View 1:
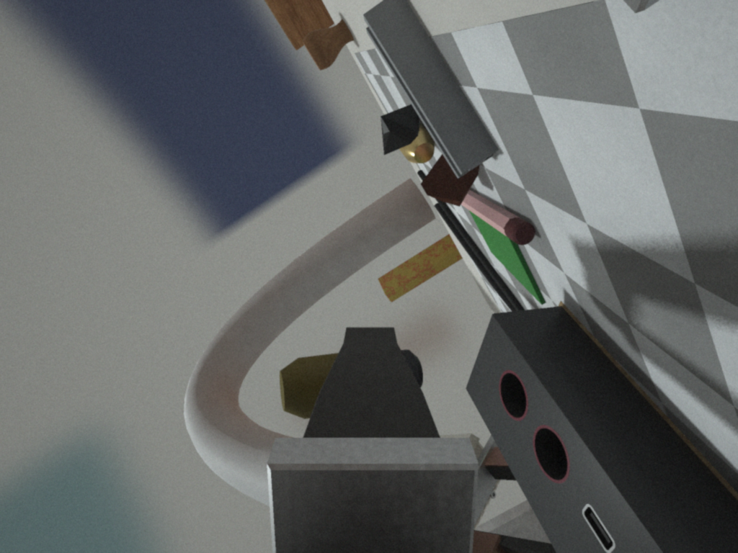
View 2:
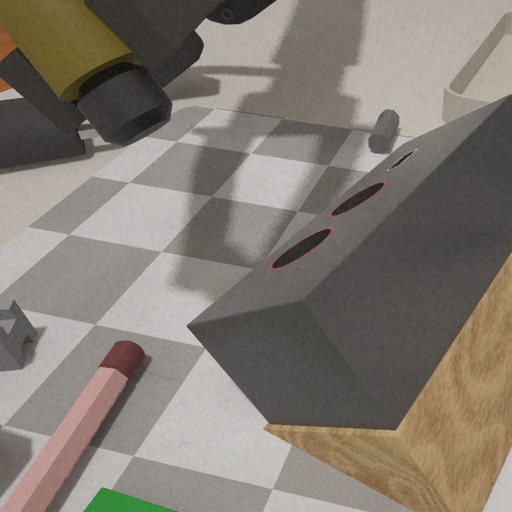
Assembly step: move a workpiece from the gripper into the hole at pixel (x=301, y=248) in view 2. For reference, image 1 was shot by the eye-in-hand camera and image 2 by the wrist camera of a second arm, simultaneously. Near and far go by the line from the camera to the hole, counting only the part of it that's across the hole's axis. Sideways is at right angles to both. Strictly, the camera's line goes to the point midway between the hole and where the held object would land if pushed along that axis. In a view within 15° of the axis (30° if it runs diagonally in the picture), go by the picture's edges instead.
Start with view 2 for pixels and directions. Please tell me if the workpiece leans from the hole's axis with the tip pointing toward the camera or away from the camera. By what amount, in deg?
0°
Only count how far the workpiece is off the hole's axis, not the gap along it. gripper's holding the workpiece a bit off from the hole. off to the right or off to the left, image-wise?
to the left
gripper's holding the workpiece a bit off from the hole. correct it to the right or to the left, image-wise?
to the right
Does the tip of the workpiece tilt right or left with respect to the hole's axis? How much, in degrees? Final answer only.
0°
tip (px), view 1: [416, 371]
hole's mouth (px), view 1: [512, 395]
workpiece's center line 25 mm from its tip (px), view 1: [354, 380]
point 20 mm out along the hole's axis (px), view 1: [470, 402]
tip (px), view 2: [147, 132]
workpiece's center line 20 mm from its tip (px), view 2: [85, 50]
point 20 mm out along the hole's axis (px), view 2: [256, 182]
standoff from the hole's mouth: 42.3 mm
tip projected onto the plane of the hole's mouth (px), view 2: [254, 275]
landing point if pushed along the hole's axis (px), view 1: [510, 358]
